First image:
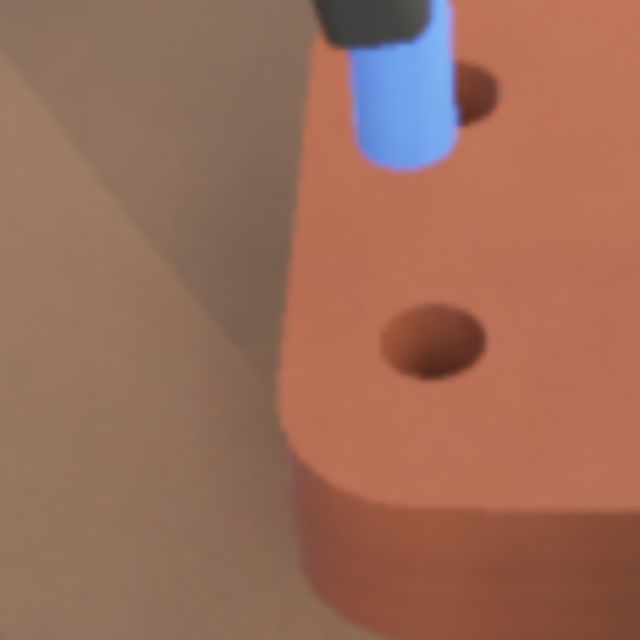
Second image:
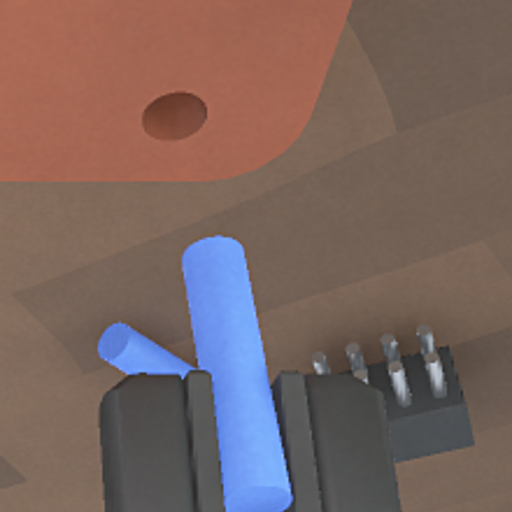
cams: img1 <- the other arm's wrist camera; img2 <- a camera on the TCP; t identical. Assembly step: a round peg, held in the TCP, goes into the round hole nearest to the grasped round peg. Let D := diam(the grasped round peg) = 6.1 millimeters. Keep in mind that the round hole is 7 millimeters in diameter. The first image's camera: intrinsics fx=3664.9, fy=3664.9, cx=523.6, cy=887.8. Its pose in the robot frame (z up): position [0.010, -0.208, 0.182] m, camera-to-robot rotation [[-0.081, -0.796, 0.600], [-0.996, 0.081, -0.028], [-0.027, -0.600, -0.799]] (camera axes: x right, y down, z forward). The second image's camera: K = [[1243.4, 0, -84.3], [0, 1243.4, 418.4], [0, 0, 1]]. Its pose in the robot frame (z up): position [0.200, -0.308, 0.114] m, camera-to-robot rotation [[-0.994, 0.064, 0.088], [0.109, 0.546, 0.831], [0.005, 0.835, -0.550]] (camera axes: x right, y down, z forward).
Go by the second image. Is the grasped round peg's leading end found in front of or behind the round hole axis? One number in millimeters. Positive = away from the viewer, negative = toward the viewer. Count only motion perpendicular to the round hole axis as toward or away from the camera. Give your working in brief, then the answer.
The second image: tip at (212, 257), round hole at (174, 117)
The first image: tip at (405, 134), round hole at (433, 341)
Let g be the gap along the axis, d the offset away from the second image's camera, and s the offset to the right in the second image
s ≈ 1.4 mm
In the second image it looks 14.2 mm out along the axis: 0.7 g + 0.72 d = 14.2
In the first image it looks -0.9 mm across the axis (right is positive): -0.98 d + 0.21 s = -0.9
Solving: g = 19.0 mm, d = 1.2 mm
Answer: 1.2
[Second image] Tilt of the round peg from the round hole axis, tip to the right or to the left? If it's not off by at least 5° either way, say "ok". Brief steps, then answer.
Tip at (212, 257)
20 mm back along its center line: (242, 424)
If it were straight, that would be at (242, 424)
The difference has a component of 0.0 px to the right
At about 11.35 px/mm, that's 0.0 / 11.35 = 0.0 mm
Its tail end leans asin(0.0 / 20) = 0° that way
Answer: ok
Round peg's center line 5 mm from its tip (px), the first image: (401, 70)
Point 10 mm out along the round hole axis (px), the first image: (425, 227)
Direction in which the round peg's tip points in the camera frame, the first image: [0.03, 0.60, 0.80]
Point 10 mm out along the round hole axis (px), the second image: (185, 185)
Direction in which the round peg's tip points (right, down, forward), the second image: [-0.01, -0.84, 0.55]
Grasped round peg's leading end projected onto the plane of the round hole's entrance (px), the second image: (188, 122)
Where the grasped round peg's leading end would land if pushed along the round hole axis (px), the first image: (420, 359)
